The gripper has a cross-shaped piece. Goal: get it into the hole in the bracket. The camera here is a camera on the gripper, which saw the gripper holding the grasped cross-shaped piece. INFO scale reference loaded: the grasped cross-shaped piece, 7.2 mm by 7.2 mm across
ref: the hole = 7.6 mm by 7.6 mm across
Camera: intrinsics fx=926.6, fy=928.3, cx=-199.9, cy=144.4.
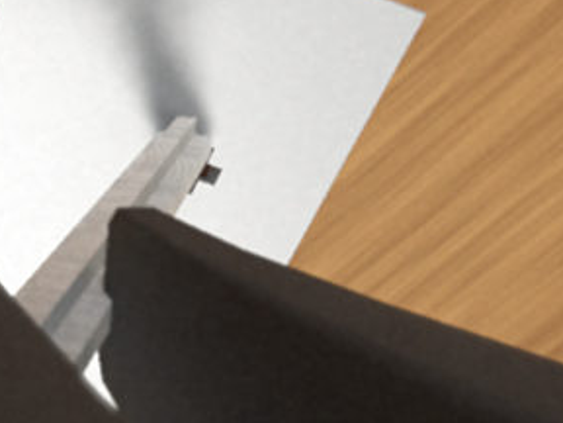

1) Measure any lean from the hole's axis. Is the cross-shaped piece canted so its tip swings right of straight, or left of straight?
Right

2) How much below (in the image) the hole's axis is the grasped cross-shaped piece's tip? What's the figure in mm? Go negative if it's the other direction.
-4.3

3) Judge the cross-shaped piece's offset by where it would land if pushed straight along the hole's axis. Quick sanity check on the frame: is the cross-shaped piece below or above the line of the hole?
Above

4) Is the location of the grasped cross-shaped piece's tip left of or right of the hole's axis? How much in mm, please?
left, 2.0 mm

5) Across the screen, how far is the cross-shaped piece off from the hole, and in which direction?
2.0 mm to the left

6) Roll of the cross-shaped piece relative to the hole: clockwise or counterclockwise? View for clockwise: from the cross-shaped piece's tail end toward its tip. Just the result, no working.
counterclockwise
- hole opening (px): (193, 168)
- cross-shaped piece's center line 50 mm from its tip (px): (111, 243)
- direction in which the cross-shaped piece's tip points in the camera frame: [0.49, -0.20, 0.85]
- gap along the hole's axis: 1.4 mm
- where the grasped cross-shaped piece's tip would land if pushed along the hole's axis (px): (182, 139)
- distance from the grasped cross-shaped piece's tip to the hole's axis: 4.7 mm
